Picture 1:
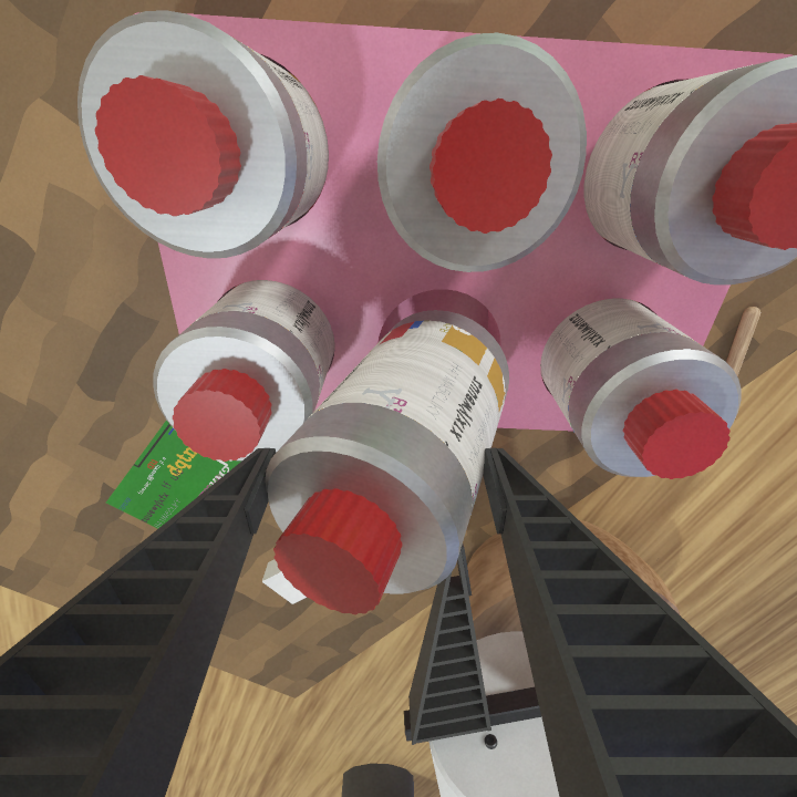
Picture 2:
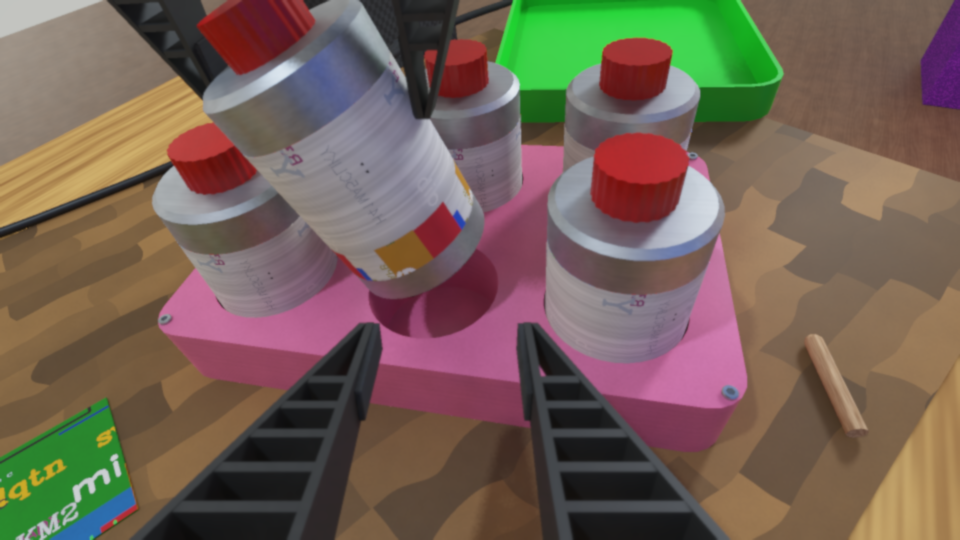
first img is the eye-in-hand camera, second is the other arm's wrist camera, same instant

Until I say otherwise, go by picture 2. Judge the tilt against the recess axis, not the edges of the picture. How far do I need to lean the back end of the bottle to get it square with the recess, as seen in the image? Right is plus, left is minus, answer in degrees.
19°

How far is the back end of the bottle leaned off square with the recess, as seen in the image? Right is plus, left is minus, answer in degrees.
-19°

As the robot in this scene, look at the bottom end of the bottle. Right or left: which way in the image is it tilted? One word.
right

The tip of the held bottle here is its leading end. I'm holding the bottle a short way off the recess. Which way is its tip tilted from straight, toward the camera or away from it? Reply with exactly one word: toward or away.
toward

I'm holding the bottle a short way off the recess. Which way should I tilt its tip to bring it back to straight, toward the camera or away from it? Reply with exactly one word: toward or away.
away

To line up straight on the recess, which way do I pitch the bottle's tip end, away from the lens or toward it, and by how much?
Away from the lens, 5°
